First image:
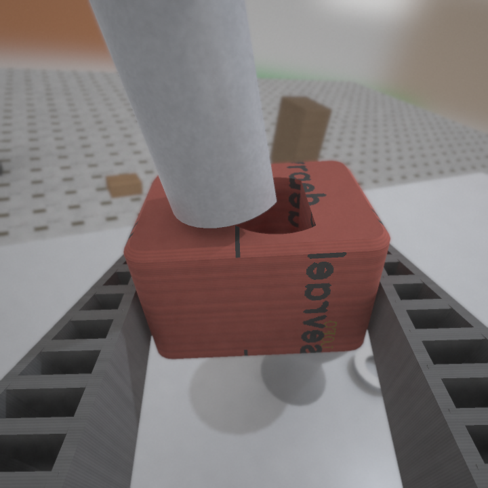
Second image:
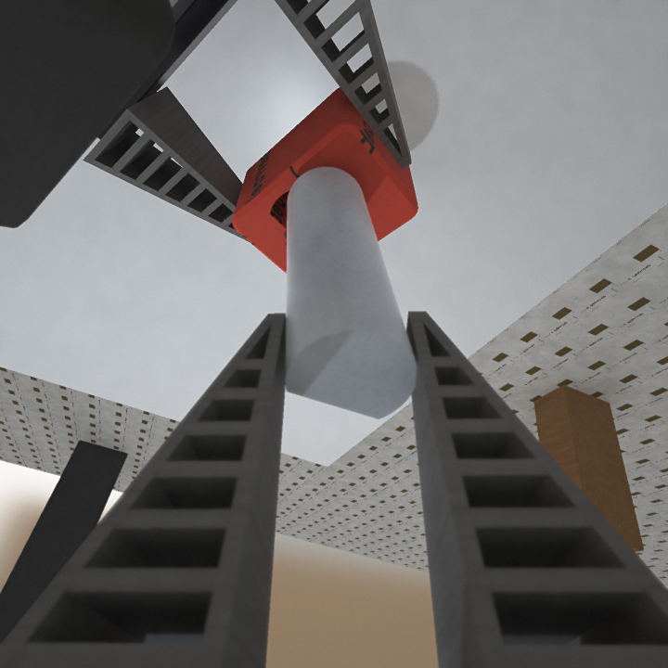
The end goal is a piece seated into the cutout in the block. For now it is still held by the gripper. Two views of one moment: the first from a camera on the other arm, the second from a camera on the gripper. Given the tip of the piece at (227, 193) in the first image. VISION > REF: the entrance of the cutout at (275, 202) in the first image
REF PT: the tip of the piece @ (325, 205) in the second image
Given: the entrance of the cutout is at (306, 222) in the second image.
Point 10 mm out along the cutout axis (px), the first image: (275, 159)
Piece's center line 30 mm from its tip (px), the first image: (182, 25)
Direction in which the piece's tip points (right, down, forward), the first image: [0.19, 0.76, 0.63]
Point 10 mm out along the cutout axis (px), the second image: (305, 239)
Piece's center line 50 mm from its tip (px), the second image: (339, 298)
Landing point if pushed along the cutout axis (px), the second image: (326, 198)
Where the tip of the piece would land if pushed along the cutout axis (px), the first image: (228, 210)
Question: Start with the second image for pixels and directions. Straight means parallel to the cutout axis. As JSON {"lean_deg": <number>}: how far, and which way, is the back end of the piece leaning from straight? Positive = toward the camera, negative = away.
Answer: {"lean_deg": 7}
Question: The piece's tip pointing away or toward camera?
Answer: away
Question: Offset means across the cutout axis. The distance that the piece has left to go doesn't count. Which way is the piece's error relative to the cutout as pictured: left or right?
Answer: Right
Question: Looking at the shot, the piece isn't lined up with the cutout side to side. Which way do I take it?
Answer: Left
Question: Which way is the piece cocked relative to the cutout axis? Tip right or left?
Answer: Left
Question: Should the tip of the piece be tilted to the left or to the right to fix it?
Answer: The tip should be tilted to the right.
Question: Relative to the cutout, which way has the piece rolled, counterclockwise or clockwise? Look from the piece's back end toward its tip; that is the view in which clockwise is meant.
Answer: Counterclockwise
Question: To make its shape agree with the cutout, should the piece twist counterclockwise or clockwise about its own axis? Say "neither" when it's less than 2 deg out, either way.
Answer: Clockwise
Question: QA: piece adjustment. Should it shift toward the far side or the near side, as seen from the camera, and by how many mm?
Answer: Far side, 9.0 mm
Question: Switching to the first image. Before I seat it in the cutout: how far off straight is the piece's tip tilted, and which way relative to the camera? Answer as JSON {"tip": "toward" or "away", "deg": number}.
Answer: {"tip": "away", "deg": 2}
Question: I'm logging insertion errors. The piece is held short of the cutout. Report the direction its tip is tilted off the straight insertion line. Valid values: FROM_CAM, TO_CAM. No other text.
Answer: FROM_CAM
